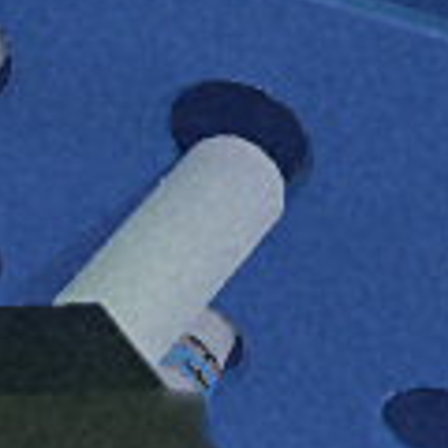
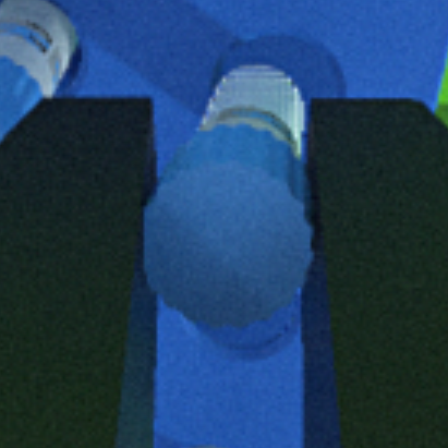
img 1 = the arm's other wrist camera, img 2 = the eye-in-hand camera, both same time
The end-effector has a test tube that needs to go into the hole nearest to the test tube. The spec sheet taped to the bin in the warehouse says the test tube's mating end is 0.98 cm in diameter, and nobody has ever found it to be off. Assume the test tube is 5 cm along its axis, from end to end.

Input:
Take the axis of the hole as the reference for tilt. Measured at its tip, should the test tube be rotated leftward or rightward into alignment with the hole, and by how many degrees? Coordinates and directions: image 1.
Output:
Leftward, 12°
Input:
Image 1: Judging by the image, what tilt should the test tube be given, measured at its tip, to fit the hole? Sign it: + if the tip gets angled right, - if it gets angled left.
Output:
-12°
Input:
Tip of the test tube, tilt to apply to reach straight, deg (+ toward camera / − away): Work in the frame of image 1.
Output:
-3°
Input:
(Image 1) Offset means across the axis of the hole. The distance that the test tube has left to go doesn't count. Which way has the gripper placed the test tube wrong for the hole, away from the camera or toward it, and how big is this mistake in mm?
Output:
Away from the camera, 1.6 mm.
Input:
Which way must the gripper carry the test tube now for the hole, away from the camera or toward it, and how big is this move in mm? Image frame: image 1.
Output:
Toward the camera, 1.6 mm.
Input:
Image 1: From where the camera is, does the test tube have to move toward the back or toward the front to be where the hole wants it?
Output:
front
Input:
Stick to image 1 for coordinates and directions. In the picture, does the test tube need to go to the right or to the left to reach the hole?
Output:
It needs to go to the left.
